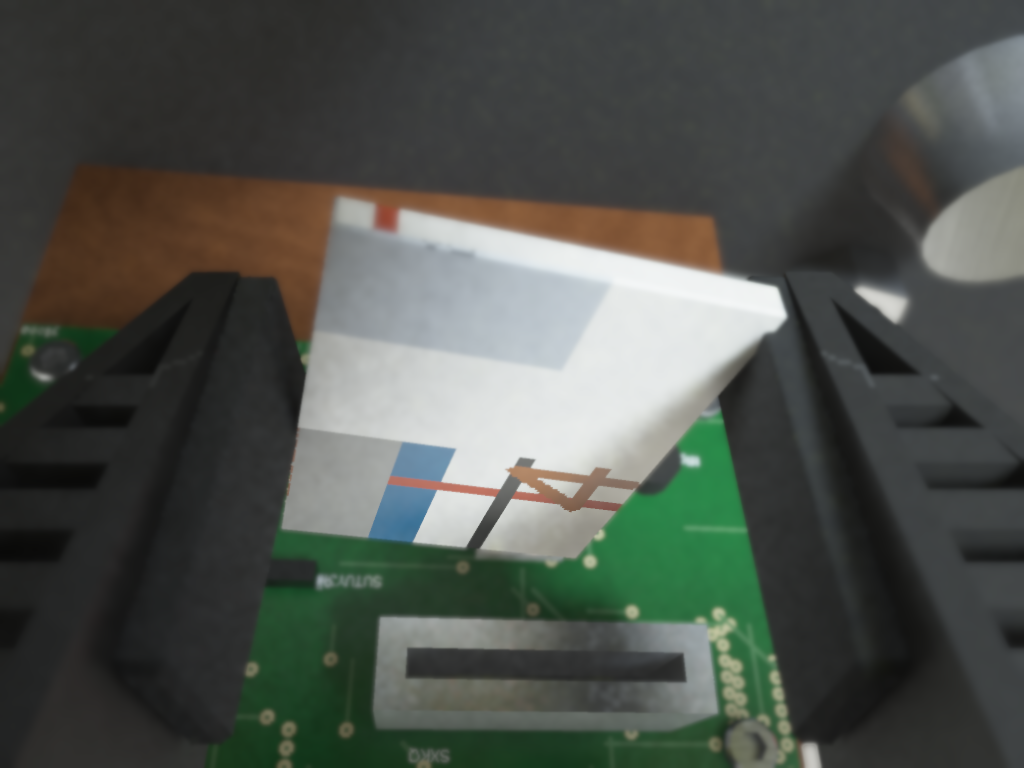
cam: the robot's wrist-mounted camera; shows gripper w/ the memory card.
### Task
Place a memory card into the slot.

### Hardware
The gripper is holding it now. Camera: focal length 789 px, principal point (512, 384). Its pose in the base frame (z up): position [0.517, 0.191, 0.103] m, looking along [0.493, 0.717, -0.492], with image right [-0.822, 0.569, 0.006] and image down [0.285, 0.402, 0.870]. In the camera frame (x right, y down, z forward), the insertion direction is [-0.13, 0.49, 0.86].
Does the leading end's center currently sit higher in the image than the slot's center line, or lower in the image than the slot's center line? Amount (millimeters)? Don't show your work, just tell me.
8.5 mm higher
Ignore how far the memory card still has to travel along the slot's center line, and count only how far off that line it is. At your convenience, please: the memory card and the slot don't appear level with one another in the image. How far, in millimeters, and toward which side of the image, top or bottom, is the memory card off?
Toward the top, 8.5 mm
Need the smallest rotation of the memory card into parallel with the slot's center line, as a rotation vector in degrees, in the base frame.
[-5, 5, 10]
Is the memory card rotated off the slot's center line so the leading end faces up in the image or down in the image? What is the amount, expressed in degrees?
7° down
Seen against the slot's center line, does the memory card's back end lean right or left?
right
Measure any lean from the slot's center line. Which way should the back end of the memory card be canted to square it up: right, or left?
It should be canted left.
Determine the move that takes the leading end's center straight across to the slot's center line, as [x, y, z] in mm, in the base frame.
[-7.8, 7.0, 8.6]
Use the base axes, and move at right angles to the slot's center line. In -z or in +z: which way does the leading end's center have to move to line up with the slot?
+z
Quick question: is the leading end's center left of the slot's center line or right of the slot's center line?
left
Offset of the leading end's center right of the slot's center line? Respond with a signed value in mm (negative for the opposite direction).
-10.5
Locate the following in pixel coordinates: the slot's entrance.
(548, 665)
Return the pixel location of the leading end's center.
(435, 533)
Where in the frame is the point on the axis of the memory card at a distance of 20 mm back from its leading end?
(506, 393)
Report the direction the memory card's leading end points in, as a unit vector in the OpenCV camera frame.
[-0.29, 0.58, 0.76]
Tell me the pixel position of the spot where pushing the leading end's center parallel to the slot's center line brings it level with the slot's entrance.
(431, 563)
